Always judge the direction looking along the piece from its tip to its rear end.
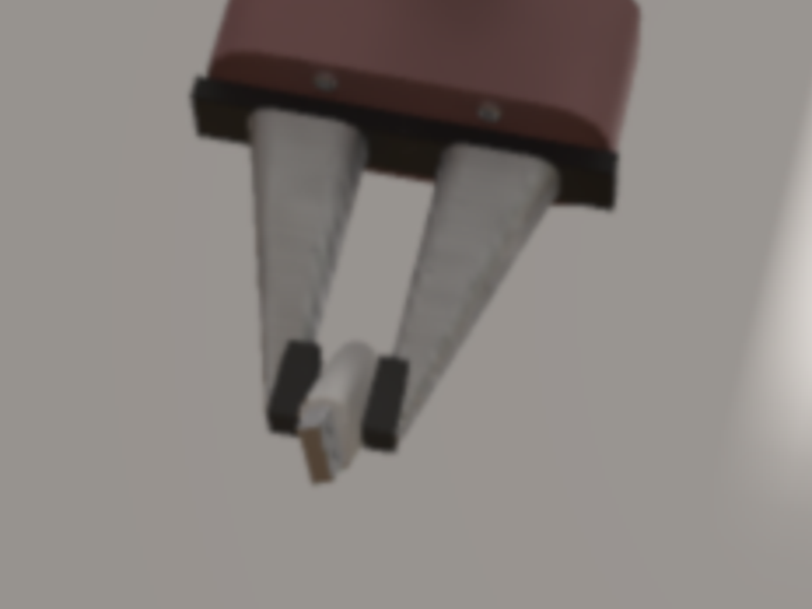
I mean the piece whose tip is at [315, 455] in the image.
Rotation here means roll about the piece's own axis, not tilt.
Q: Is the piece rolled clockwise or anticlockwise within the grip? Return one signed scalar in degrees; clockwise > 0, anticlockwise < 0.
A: -21
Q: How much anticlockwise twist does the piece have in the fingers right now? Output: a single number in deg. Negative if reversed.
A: 21
